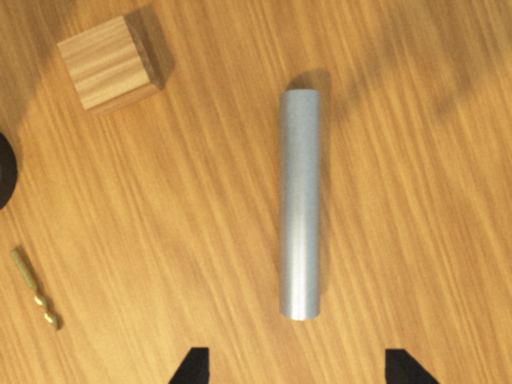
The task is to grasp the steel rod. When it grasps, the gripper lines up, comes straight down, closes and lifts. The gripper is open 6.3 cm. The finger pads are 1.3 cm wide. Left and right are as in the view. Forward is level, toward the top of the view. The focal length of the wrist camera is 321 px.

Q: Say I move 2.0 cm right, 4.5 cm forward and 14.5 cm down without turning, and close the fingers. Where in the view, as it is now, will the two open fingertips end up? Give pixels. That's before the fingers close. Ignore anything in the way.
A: [265, 203] and [344, 203]

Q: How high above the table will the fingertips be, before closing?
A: 0.8 cm

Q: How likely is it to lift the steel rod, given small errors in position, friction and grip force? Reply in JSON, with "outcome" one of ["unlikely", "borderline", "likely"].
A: {"outcome": "likely"}
